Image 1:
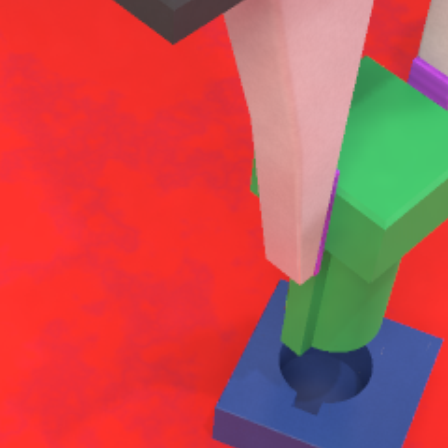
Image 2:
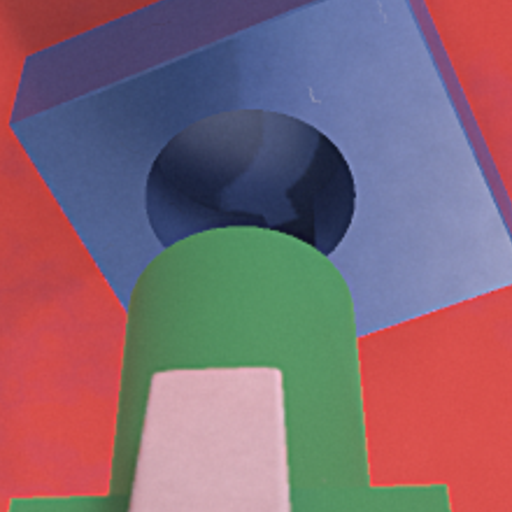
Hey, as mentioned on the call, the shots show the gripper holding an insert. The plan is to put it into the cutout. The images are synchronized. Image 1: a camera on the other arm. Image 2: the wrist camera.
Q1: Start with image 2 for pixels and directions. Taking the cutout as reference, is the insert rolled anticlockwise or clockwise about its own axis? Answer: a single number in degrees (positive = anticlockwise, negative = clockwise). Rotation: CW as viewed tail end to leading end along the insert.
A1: -22
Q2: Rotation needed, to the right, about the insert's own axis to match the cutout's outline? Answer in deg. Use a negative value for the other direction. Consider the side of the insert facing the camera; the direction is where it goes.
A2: -22
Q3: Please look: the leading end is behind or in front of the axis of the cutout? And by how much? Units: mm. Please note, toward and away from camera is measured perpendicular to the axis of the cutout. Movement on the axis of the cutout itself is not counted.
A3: 0 mm
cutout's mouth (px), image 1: (325, 362)
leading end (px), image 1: (333, 311)
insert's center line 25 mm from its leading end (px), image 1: (349, 245)
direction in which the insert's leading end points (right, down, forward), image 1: [-0.07, 0.53, 0.85]
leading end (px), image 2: (240, 319)
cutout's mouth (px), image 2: (250, 200)
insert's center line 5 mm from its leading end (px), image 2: (240, 350)
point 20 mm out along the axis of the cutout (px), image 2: (250, 306)
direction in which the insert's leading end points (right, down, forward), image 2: [0.02, -0.56, 0.83]
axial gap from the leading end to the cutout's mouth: 22 mm
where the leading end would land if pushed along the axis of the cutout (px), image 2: (241, 203)
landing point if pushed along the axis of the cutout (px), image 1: (322, 360)
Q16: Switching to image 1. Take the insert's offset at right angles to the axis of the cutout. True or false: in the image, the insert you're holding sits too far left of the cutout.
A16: True
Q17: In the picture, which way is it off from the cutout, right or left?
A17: left
